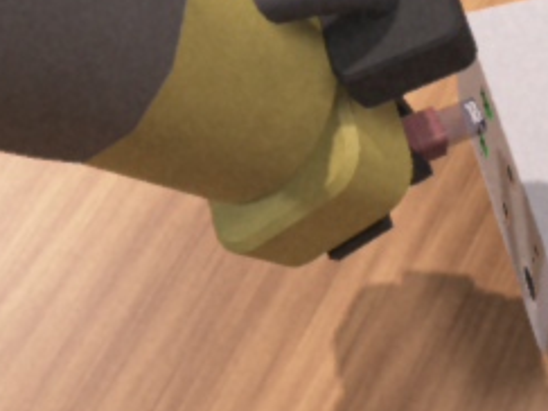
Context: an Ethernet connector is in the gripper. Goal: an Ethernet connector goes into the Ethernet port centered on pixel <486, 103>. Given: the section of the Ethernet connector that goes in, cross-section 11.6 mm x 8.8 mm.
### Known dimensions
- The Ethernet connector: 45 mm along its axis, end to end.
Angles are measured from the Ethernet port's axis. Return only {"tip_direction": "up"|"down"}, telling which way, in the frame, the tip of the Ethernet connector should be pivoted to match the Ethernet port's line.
{"tip_direction": "down"}

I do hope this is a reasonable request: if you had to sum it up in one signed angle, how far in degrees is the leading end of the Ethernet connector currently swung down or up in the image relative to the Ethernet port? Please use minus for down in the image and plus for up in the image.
+7.2°

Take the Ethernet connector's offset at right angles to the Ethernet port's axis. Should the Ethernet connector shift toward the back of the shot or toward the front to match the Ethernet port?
Toward the back

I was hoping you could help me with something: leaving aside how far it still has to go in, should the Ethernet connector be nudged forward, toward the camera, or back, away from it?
back

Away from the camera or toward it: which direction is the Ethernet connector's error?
Toward the camera.

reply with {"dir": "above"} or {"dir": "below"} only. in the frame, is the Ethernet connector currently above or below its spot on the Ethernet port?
{"dir": "below"}
